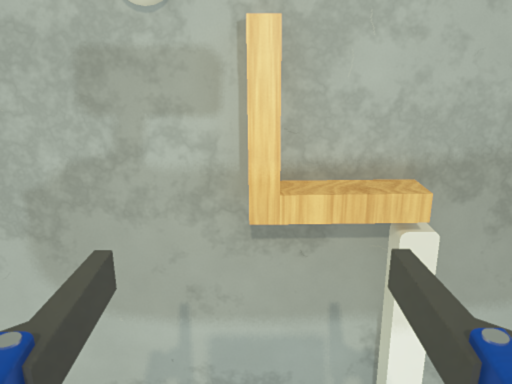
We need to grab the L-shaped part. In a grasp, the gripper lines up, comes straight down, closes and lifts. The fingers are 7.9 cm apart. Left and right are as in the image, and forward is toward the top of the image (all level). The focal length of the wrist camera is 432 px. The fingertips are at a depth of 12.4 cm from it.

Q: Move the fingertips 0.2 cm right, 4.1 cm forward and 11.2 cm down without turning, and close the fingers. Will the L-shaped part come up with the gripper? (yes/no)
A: yes
